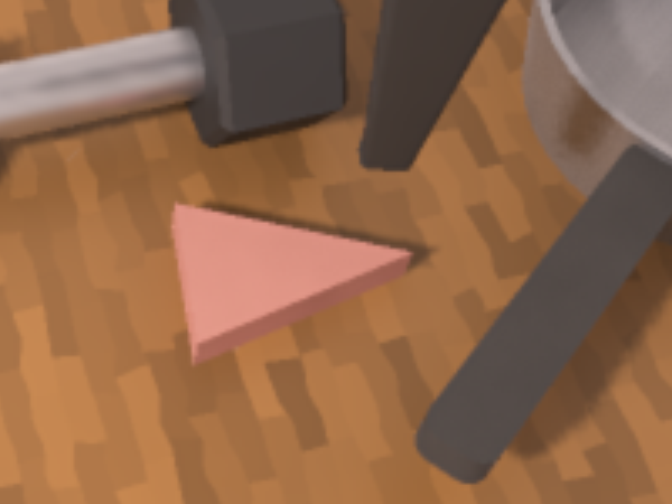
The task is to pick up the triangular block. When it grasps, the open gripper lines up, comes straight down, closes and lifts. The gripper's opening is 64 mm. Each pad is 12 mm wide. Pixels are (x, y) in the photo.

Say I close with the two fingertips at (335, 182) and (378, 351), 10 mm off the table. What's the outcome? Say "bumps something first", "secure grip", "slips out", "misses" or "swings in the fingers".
secure grip
